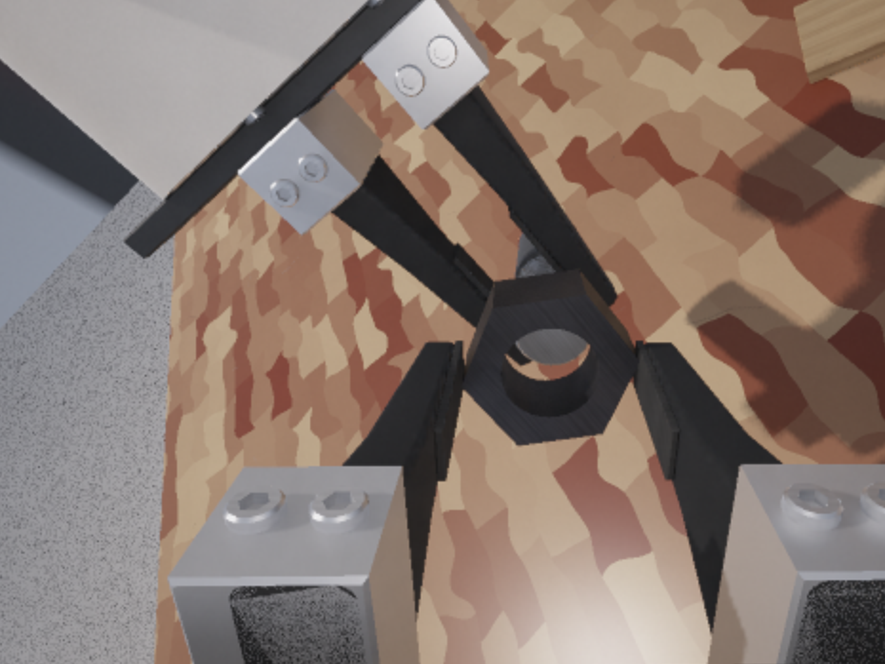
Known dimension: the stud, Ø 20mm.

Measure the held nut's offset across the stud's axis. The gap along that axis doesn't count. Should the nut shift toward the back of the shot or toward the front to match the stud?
Toward the back
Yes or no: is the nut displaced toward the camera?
Yes
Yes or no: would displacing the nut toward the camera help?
No
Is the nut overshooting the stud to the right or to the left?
left
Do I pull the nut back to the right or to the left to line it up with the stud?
right
